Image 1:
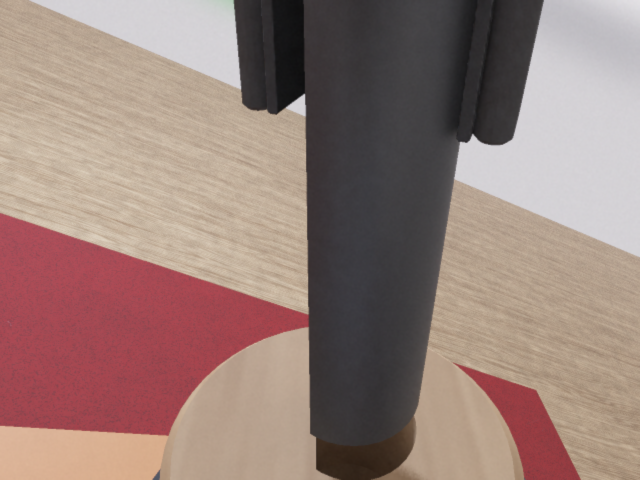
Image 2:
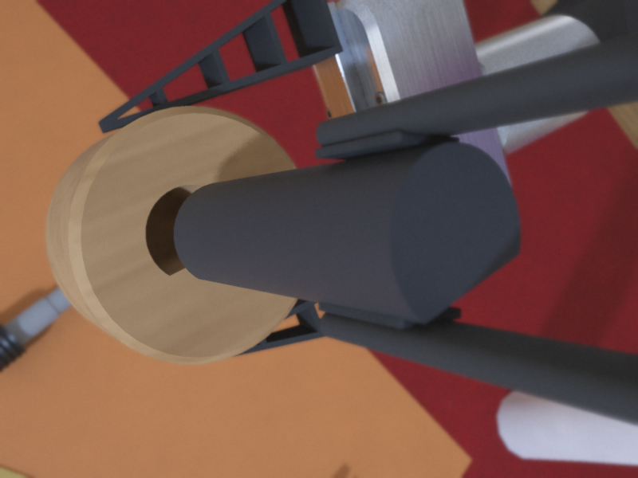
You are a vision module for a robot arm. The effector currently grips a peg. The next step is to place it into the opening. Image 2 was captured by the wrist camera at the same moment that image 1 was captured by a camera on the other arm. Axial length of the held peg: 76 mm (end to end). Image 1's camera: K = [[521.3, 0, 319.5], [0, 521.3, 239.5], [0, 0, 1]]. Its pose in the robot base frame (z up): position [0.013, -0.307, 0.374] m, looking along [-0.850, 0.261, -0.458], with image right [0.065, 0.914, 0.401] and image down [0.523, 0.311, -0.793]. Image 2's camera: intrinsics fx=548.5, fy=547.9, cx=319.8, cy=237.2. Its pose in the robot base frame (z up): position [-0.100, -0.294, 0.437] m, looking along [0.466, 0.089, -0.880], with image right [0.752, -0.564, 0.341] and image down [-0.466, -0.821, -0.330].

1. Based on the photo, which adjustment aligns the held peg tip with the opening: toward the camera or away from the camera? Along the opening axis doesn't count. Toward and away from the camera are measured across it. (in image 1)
away
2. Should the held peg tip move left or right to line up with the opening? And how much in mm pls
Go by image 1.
1 mm right
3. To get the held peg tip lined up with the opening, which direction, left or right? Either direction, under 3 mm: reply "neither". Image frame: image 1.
neither
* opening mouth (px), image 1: [352, 422]
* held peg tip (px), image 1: [350, 385]
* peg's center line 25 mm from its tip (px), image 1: [355, 278]
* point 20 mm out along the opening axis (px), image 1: [356, 351]
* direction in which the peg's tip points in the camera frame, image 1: [0.00, 0.83, 0.55]
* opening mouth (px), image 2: [194, 233]
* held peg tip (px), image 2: [223, 233]
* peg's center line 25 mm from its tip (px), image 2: [273, 234]
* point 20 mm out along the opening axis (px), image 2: [226, 233]
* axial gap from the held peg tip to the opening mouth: 13 mm
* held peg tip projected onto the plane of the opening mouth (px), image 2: [202, 233]
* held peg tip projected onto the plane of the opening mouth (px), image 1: [348, 431]
